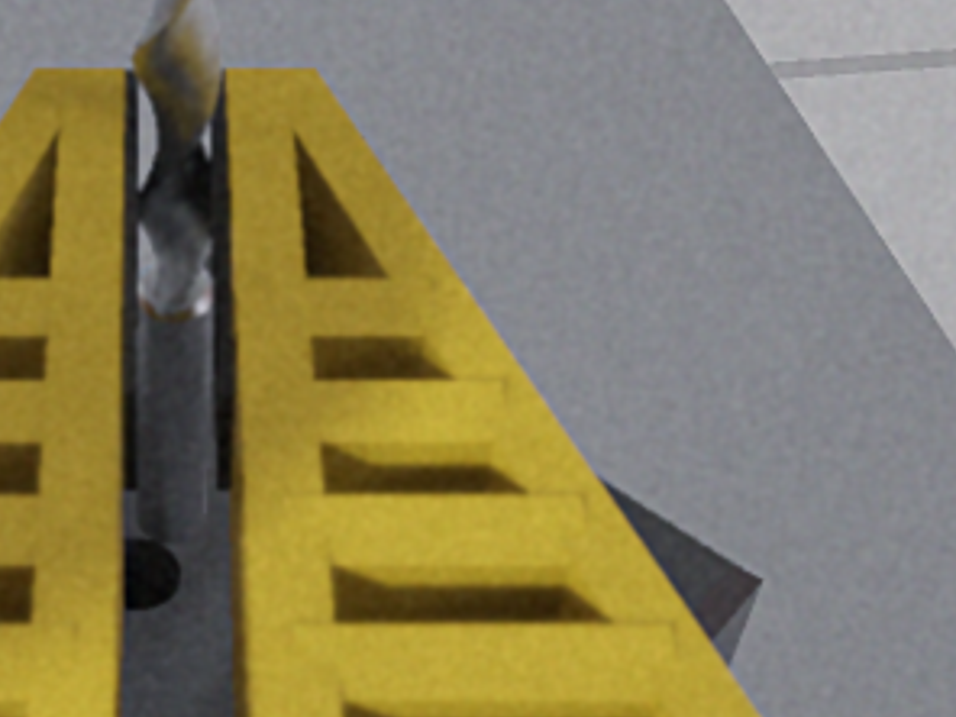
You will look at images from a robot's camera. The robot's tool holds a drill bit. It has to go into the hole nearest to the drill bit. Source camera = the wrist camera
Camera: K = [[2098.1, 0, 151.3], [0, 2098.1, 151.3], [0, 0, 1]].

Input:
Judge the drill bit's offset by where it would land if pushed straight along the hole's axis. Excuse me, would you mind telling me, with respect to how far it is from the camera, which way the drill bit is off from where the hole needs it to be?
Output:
Too far from the camera
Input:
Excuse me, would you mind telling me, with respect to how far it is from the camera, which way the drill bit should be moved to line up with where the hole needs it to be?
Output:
Nearer the camera
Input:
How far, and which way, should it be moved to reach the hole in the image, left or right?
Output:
2 mm left
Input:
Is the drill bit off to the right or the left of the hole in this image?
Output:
The right
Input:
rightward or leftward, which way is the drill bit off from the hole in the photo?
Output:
rightward
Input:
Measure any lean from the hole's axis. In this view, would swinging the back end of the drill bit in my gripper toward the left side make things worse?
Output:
Yes
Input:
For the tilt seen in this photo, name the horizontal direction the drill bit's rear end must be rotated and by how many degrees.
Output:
Right, 3°
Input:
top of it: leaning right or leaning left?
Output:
left
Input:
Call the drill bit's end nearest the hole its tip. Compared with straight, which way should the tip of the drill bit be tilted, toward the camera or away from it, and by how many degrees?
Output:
Toward the camera, 8°
